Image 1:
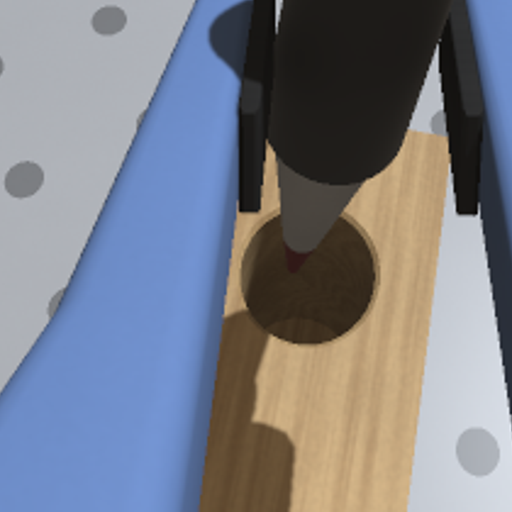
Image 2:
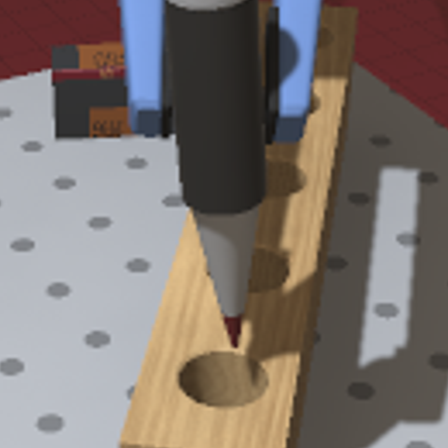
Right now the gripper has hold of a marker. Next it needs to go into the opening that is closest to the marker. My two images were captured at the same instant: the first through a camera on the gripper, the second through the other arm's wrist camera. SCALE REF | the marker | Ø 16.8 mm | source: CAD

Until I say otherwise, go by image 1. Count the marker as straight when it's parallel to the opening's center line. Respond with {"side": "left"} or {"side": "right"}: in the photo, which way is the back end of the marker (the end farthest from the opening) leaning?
{"side": "right"}
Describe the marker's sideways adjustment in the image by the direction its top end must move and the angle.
Left, 5°
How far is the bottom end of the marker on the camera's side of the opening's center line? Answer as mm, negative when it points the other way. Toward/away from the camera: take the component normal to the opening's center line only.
2.4
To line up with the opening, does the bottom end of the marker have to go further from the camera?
yes
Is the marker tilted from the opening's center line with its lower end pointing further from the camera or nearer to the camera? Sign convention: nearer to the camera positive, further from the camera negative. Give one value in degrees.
1
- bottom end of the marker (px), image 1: [293, 266]
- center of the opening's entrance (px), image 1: [308, 271]
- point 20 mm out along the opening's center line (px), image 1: [315, 205]
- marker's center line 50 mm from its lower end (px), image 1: [348, 62]
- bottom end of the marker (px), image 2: [234, 345]
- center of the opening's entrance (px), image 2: [223, 376]
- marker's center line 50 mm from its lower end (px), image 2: [220, 142]
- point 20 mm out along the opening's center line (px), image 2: [226, 301]
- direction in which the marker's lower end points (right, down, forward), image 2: [0.11, 0.79, 0.61]
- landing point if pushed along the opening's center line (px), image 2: [233, 369]
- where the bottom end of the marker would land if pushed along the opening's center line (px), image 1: [291, 287]
